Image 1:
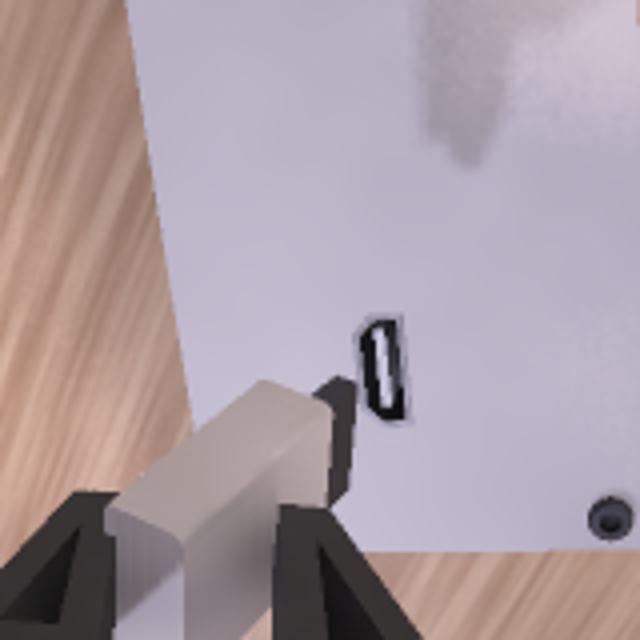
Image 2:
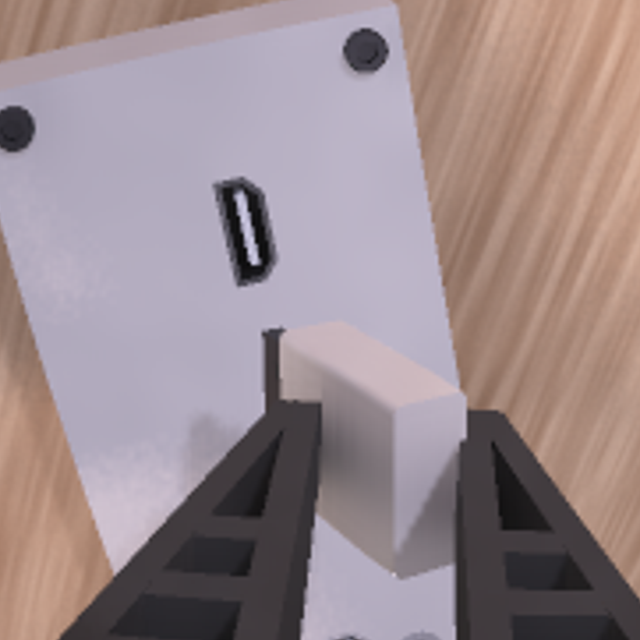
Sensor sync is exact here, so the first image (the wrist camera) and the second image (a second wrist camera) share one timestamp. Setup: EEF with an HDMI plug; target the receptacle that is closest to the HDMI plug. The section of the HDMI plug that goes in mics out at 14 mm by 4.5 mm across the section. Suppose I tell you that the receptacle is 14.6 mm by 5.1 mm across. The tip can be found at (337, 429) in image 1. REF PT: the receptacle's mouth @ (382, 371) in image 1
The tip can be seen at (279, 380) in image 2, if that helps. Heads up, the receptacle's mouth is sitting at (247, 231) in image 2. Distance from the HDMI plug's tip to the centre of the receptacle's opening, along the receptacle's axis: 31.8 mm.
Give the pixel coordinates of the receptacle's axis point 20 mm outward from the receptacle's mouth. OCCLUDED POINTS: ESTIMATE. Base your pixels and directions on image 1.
(358, 446)
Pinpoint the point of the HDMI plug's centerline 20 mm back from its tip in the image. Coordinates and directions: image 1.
(233, 523)
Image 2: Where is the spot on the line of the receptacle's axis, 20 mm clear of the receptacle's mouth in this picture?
(259, 281)
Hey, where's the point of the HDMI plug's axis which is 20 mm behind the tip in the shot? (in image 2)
(359, 437)
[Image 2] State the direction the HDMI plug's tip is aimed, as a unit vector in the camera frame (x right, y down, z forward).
[-0.60, -0.23, 0.76]
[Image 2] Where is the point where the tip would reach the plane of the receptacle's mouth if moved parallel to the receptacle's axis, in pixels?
(257, 286)
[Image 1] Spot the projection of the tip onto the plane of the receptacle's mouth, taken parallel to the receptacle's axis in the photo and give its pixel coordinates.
(379, 310)
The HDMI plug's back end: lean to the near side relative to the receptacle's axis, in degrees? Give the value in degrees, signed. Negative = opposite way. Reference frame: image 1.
-9
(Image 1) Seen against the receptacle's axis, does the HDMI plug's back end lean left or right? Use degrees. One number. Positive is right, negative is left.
-19
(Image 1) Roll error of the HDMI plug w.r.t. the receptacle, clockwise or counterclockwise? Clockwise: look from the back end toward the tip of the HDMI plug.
clockwise
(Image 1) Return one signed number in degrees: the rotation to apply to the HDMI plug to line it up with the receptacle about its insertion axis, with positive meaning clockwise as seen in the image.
-12
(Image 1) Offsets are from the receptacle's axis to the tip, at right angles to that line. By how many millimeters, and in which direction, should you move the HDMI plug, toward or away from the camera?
8.2 mm away from the camera
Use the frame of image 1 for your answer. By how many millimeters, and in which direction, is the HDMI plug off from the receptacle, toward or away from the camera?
8.2 mm toward the camera
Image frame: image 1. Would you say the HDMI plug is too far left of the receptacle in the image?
Yes
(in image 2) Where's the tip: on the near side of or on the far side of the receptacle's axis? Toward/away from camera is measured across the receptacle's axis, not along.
far side
